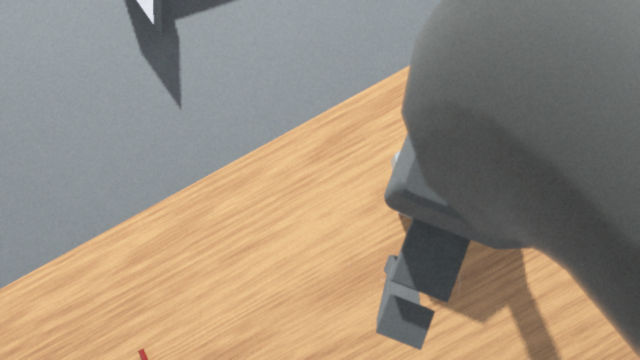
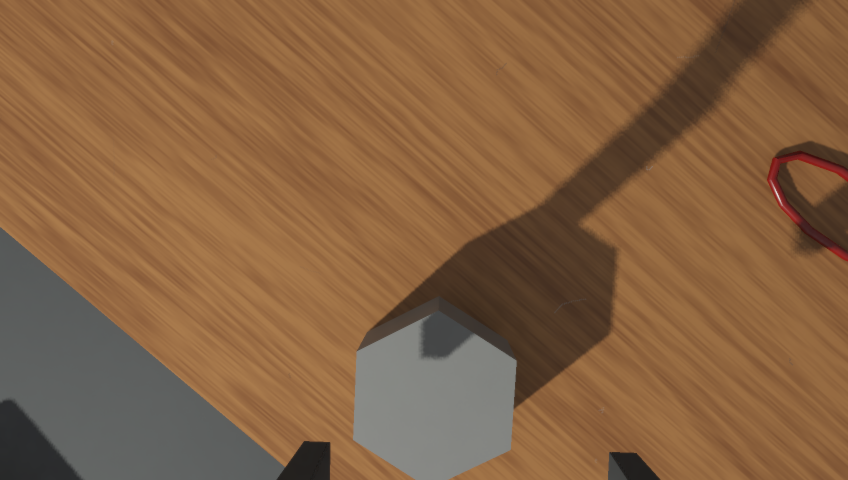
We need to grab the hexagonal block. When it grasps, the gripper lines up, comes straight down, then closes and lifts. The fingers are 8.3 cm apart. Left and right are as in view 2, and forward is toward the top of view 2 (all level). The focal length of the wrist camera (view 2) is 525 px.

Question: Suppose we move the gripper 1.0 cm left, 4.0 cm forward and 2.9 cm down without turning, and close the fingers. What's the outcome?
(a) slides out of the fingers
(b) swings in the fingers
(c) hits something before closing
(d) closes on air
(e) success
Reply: a
